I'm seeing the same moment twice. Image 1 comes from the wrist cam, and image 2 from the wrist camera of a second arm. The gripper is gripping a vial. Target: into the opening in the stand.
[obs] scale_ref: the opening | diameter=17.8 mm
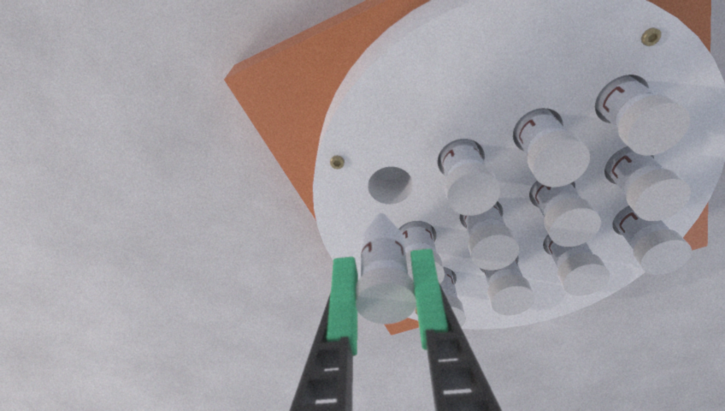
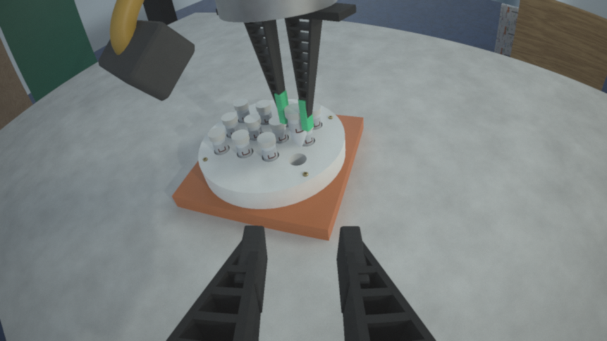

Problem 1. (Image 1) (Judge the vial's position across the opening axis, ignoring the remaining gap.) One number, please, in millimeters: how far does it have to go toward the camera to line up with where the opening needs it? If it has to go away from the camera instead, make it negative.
+2.0 mm

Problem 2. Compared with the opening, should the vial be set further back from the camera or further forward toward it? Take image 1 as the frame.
Further forward

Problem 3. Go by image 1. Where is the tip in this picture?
(381, 217)

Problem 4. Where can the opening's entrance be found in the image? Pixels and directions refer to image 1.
(390, 186)

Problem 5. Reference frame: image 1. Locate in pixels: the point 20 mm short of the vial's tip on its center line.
(383, 254)

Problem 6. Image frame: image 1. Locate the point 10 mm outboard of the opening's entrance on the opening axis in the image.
(391, 200)

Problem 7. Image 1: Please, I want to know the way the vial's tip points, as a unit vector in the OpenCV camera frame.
[0.00, -0.59, 0.81]

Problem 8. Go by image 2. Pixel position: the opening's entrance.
(297, 159)

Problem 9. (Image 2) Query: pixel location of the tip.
(300, 146)

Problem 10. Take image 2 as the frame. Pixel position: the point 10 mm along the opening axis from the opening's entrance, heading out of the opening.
(296, 151)

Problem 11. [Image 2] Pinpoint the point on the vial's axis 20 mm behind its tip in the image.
(297, 128)

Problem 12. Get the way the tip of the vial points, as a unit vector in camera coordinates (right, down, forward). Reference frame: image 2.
[0.11, 0.72, 0.68]

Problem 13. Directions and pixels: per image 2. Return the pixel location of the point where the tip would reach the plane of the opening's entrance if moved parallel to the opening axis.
(302, 159)

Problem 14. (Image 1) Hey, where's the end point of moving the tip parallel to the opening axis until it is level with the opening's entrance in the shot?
(379, 191)
